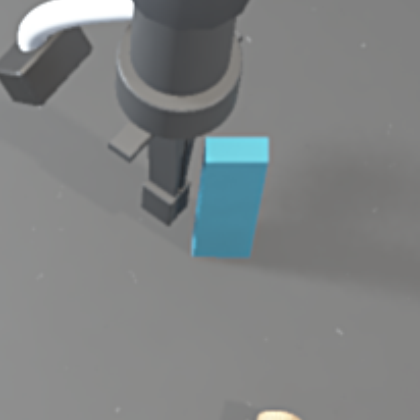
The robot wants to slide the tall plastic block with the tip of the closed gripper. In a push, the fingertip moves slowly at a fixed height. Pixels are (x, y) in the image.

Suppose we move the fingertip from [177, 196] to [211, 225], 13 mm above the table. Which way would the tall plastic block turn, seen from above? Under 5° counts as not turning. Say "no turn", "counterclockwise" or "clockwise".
counterclockwise
